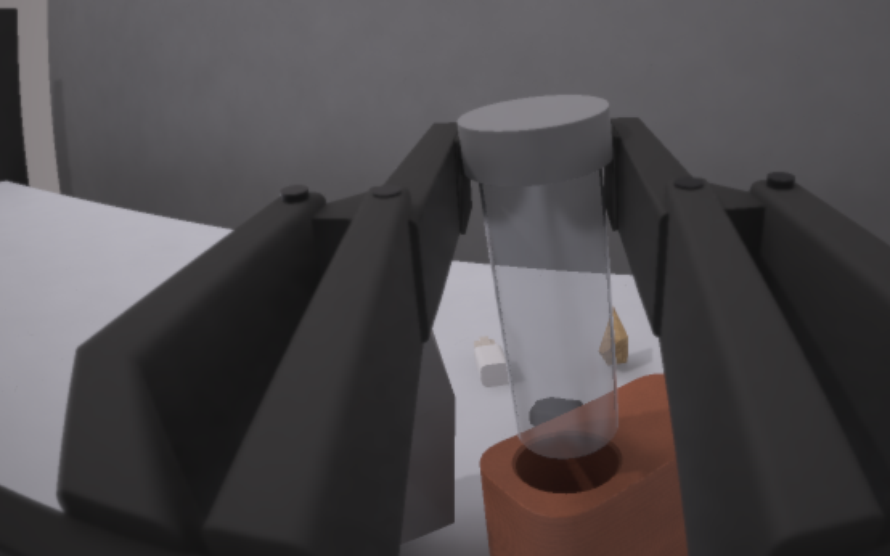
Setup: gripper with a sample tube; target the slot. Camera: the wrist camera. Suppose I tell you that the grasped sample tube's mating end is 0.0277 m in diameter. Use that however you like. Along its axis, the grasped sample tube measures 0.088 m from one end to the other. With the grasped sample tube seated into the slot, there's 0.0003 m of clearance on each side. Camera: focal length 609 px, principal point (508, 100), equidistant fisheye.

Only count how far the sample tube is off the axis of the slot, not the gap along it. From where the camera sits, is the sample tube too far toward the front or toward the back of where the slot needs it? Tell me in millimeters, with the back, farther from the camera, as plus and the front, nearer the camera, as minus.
+3.9 mm
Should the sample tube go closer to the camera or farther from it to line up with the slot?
Closer
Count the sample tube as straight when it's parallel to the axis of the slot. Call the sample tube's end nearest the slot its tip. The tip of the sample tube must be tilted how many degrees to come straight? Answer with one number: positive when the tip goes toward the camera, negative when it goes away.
+8°
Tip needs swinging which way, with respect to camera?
Toward the camera.
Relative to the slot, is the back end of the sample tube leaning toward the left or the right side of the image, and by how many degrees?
Toward the left side, 3 degrees
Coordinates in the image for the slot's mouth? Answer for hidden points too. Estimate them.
(567, 460)
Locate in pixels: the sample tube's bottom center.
(568, 426)
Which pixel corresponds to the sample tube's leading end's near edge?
(569, 457)
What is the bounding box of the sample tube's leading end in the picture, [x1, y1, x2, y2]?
[522, 398, 613, 457]
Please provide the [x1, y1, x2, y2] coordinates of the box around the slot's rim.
[515, 432, 618, 491]
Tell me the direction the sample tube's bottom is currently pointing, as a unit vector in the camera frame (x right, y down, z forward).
[0.12, 0.98, 0.18]
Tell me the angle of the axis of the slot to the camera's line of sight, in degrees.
53
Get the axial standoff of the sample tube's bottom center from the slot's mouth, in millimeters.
8.9
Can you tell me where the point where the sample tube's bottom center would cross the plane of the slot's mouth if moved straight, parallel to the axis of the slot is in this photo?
(568, 452)
